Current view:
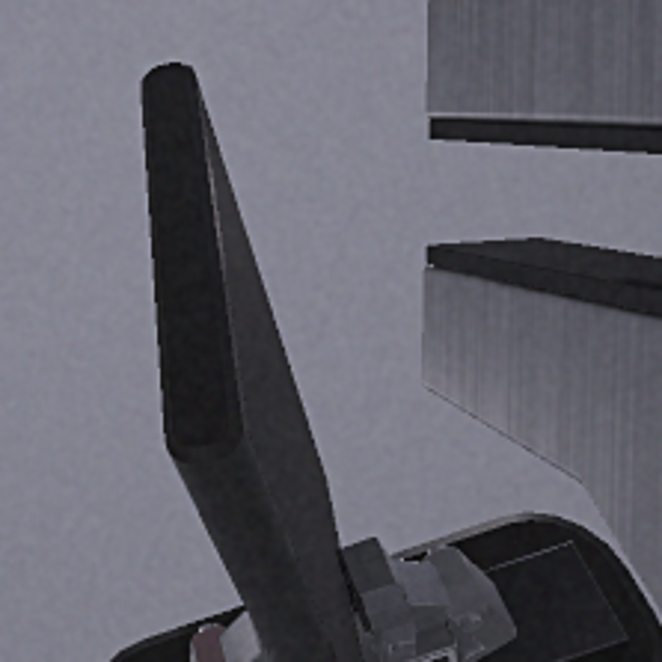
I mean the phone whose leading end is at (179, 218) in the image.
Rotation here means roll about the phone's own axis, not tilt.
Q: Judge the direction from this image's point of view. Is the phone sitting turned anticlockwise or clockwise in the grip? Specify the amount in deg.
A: Clockwise, 10°
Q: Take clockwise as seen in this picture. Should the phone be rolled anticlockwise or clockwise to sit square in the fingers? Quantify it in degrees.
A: Anticlockwise, 10°
